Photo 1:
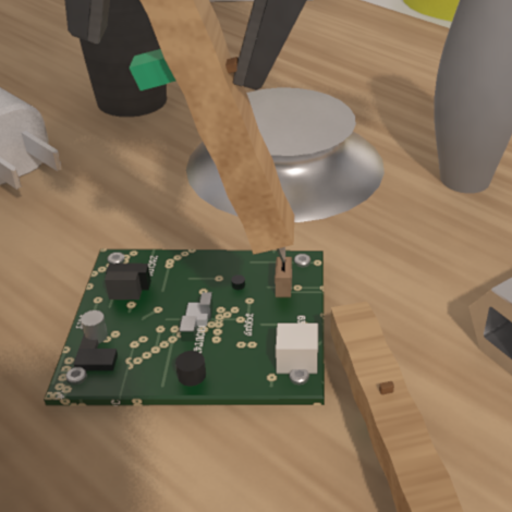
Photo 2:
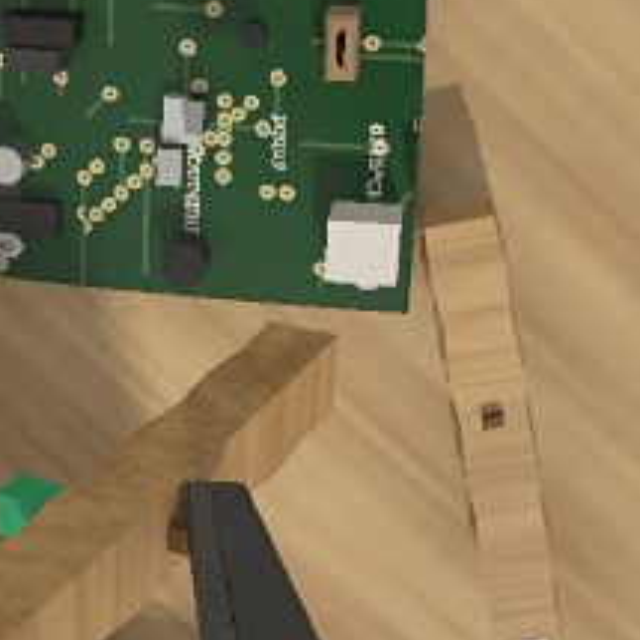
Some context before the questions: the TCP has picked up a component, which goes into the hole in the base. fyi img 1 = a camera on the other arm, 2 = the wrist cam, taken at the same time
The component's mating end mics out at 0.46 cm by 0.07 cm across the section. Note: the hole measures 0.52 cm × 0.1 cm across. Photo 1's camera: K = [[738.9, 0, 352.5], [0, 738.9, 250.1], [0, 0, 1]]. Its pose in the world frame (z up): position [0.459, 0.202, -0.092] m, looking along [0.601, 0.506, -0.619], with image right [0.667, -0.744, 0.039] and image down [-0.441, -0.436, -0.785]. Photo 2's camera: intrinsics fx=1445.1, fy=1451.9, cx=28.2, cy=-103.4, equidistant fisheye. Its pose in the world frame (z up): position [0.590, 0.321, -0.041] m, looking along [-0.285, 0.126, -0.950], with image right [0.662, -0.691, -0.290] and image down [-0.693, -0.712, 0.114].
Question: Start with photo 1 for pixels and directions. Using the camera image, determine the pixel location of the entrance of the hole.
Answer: [283, 266]
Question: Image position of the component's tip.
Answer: [283, 255]
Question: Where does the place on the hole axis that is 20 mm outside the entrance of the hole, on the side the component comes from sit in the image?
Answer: [281, 198]
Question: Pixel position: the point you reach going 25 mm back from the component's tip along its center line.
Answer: [238, 149]
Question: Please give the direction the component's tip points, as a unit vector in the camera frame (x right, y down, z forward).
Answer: [0.25, 0.74, 0.62]
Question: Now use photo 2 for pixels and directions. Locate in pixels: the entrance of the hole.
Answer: [340, 49]
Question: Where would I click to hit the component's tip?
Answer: [321, 347]
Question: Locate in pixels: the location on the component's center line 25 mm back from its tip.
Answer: [214, 448]
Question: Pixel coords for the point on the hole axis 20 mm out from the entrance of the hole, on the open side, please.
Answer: [324, 90]
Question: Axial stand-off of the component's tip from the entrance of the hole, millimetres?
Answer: 25 mm
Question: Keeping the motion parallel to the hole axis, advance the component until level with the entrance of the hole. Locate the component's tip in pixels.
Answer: [342, 264]
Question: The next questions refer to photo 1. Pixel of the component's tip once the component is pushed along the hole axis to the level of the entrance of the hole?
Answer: [285, 345]
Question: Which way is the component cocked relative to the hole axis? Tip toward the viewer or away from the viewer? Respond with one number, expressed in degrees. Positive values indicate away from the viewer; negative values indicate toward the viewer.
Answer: 0
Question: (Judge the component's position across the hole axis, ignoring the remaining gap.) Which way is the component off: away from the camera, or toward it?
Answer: toward
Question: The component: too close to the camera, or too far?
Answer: Too close
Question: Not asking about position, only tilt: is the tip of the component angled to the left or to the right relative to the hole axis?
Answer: Right
